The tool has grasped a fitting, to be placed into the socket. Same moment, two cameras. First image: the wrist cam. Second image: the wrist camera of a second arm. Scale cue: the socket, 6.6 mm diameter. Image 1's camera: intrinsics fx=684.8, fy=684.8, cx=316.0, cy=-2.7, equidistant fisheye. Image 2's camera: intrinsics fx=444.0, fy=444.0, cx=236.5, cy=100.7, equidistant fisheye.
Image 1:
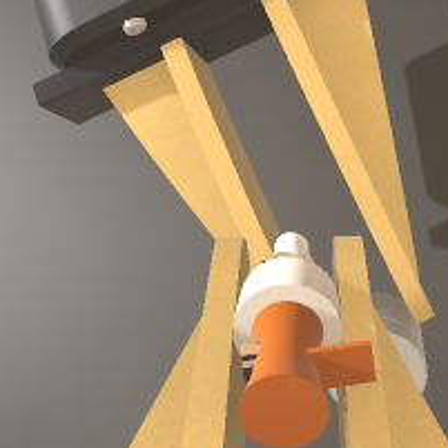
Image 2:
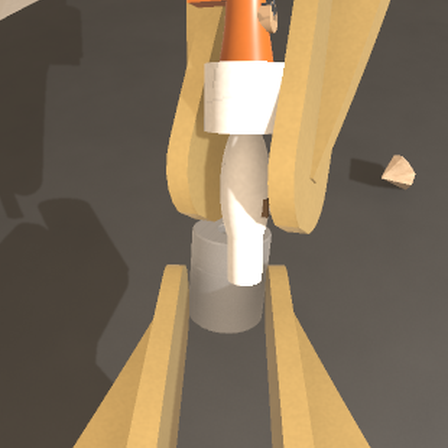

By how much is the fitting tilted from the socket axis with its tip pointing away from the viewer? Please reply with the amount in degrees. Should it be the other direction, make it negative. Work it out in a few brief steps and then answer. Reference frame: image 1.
If it were straight, the fitting would be seen about 16° from end-on
It's seen about 17° from end-on
Its back end leans 17 - 16 = 1° away from the viewer, so its tip points toward the viewer
Final answer: -1

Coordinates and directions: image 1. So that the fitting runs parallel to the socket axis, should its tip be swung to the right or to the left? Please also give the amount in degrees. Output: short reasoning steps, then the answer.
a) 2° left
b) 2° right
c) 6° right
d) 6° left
Tip at (291, 247)
50 mm back along its center line: (284, 388)
If it were straight, that would be at (232, 367)
The difference has a component of 54.3 px to the right
At about 9.89 px/mm, that's 54.3 / 9.89 = 5.5 mm
Its back end leans asin(5.5 / 50) = 6° that way, so its tip points to the left
Final answer: c

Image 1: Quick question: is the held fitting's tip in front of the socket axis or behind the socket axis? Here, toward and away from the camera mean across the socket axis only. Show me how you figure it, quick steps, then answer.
Image 1: tip at (291, 247), socket at (376, 377)
Image 2: tip at (244, 279), socket at (232, 229)
Let g be the gap along the axis, d the offset away from image 1's camera, and s the offset to the right in image 1
s ≈ -18.5 mm
In image 1 it looks -22.2 mm out along the axis: 0.43 g + 0.89 d + 0.15 s = -22.2
In image 2 it looks -8.4 mm out along the axis: 0.92 g + 0.32 d + 0.21 s = -8.4
Solving: g = 3.2 mm, d = -23.4 mm
Final answer: in front
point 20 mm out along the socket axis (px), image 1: (376, 430)
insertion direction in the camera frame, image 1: [0.08, 0.11, 0.99]
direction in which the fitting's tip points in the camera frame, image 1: [-0.02, 0.06, 1.00]
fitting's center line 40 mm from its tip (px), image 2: (246, 37)
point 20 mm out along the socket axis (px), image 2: (239, 146)
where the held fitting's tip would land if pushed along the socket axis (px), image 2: (242, 295)
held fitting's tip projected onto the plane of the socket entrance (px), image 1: (294, 243)

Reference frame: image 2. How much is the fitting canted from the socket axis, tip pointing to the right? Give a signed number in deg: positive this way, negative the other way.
+4

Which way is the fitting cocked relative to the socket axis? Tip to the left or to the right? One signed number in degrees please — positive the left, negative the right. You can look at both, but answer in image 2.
-4
